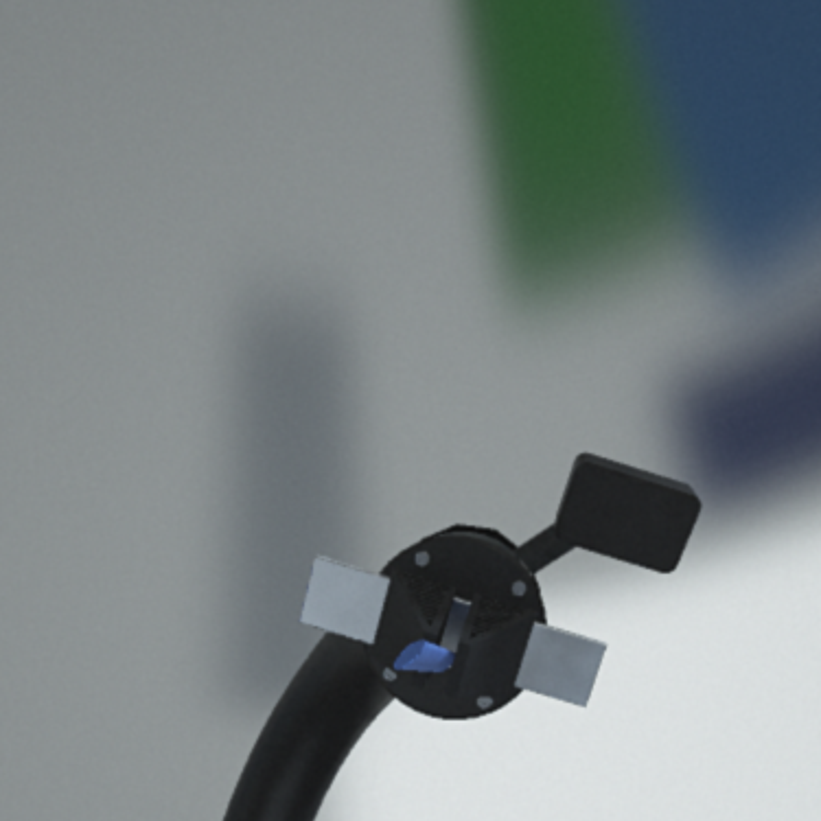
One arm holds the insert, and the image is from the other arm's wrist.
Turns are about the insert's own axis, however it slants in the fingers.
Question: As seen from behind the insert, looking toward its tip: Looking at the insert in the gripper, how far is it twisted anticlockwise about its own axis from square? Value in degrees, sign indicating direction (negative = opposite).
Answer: 32
